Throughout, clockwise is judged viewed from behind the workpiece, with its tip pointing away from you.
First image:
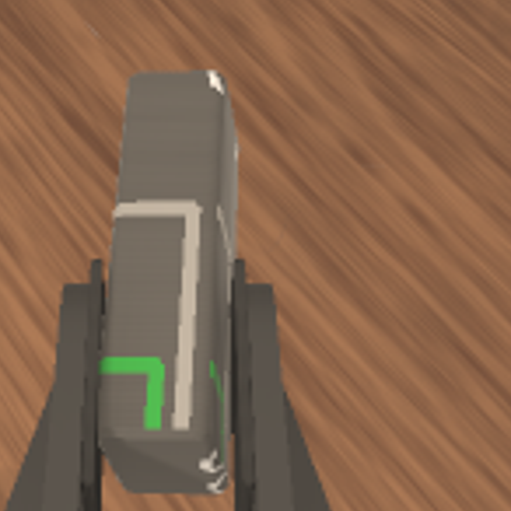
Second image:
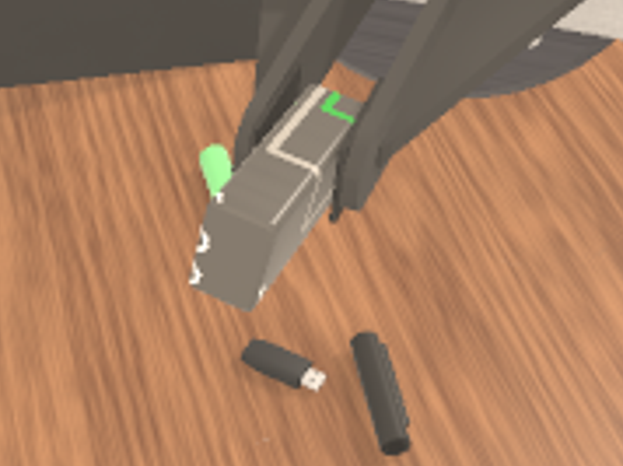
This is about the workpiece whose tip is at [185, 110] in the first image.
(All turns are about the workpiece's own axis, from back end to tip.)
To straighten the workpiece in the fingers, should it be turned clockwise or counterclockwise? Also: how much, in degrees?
8° clockwise
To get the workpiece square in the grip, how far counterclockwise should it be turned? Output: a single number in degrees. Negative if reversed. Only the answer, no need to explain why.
-8
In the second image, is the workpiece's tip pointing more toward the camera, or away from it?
toward
